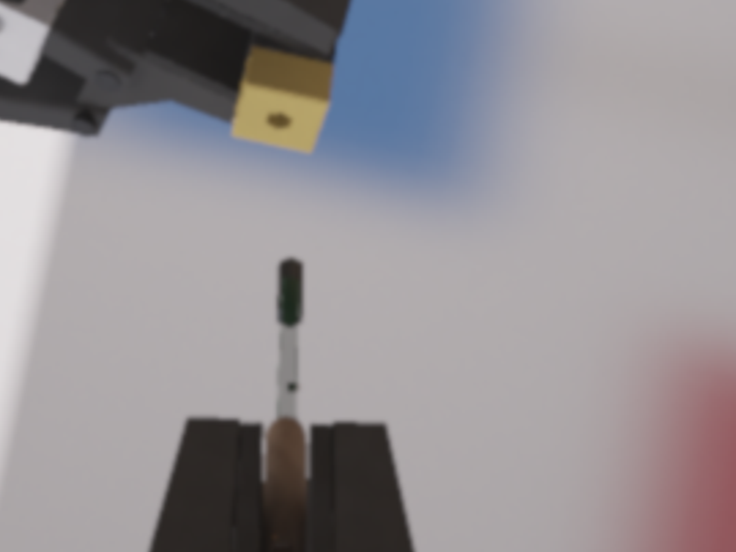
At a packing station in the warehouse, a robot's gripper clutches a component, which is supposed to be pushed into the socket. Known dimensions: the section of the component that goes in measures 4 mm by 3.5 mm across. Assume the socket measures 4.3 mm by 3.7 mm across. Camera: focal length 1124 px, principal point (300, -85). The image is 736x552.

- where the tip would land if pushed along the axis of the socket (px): (310, 128)
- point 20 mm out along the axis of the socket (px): (259, 237)
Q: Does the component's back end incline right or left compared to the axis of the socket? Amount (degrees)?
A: 3.8° right
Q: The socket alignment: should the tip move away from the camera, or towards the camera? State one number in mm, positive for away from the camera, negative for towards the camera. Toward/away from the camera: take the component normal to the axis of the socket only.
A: -0.7
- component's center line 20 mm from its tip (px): (287, 377)
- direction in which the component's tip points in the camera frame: [0.01, -0.37, 0.93]
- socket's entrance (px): (279, 121)
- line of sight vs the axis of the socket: 53.6°
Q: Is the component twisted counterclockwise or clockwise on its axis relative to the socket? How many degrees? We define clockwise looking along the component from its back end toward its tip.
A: Unclear from this view: probably between 17.0° clockwise and 23.0° counterclockwise. I'd look again from closer, or from another side.
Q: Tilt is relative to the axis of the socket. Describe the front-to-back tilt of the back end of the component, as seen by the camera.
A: Leaning toward the camera
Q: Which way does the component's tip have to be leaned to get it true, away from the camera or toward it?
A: Toward
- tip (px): (291, 267)
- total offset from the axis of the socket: 4.9 mm
